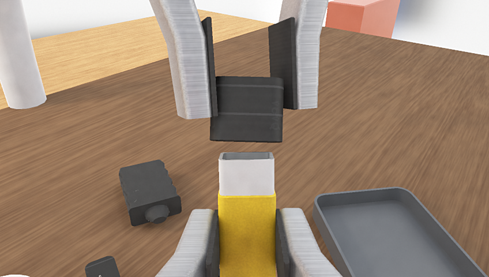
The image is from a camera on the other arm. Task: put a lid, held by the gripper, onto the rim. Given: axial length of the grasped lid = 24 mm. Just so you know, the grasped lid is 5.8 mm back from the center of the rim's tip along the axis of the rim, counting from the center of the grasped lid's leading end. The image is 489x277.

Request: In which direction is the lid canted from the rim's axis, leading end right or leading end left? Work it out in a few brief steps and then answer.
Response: Leading end at [246, 141]
20 mm back along its center line: [247, 92]
If it were straight, that would be at [245, 91]
The difference has a component of 1.9 px right
At about 2.51 px/mm, that's 1.9 / 2.51 = 0.8 mm
Its back end leans asin(0.8 / 20) = 2° that way, so its leading end points left
Final answer: Left
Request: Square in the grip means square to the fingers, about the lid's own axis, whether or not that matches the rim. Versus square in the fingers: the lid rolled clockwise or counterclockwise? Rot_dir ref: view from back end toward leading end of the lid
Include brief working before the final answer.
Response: Across its leading end, its midline runs from [211, 140] to [281, 142]
Square in the fingers, that would run from [212, 140] to [278, 142]
So it's rolled about 20° clockwise
Final answer: Clockwise
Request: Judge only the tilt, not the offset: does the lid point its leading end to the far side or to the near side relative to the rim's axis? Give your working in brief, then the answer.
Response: If it were straight, the lid would be seen about 80° from end-on
It's seen about 91° from end-on
Its back end leans 91 - 80 = 11° to the far side, so its leading end points to the near side
Final answer: Near side
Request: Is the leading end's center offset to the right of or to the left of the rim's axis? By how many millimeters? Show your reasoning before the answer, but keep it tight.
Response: Leading end at [246, 141], rim at [246, 155]
Gap along the axis ≈ 5.8 mm
Pushed straight on, it lands at [246, 155]
Its miss has a component of 0.0 px left
Scale that way ≈ 2.47 px/mm
Offset = 0.0 / 2.47 = 0.0 mm
Final answer: 0.0 mm
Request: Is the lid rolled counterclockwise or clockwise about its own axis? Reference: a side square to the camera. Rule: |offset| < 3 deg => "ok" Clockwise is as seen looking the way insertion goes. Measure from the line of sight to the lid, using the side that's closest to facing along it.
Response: ok
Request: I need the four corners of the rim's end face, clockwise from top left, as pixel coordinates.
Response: [220, 152], [271, 151], [274, 159], [218, 160]
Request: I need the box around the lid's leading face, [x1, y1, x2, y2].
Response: [207, 140, 283, 143]
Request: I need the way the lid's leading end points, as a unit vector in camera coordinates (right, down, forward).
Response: [-0.03, 1.00, -0.03]
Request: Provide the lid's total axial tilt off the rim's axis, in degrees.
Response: 11 deg
